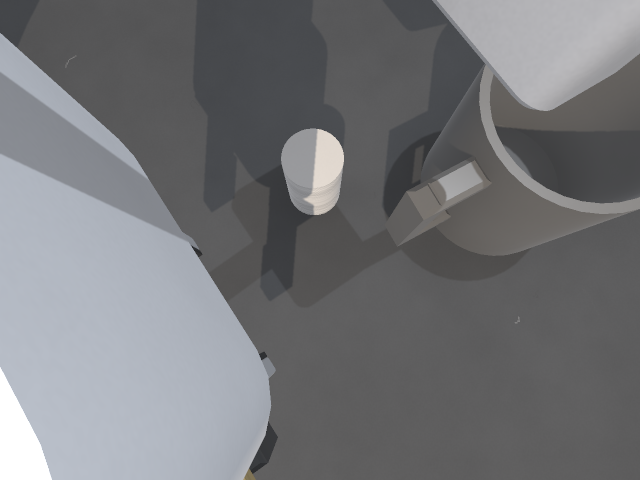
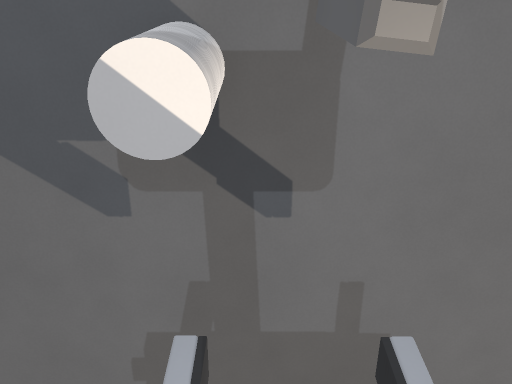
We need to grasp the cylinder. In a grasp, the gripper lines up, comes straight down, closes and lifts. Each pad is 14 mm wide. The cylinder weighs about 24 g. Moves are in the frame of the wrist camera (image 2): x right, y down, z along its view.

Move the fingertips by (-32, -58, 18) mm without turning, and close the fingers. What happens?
The fingers miss it, and close on air.
